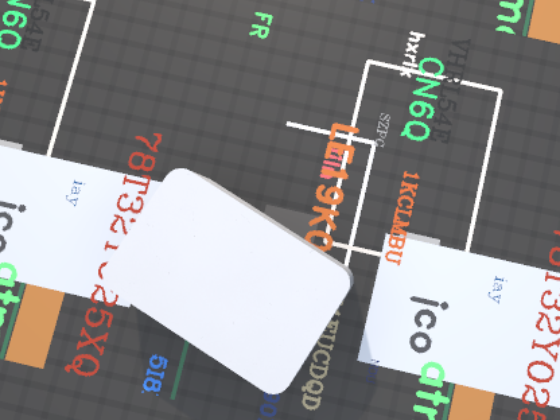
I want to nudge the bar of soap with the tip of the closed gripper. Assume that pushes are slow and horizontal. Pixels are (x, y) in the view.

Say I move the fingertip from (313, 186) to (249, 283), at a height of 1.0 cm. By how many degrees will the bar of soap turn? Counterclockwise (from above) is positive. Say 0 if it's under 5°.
-21
